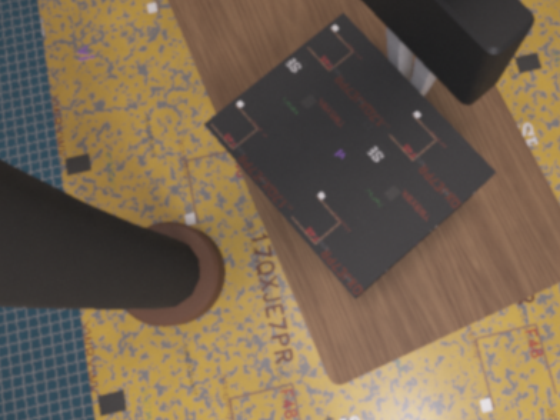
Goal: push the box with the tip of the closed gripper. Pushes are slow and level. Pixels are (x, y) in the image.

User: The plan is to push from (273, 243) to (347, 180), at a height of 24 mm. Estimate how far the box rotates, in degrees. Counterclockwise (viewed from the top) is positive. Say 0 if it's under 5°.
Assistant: 0
